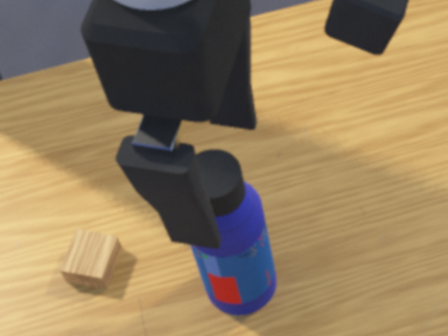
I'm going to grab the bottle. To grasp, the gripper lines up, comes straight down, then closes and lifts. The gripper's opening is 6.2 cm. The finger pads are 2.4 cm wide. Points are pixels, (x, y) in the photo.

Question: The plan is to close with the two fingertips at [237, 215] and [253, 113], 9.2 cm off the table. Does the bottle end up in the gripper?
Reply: No.
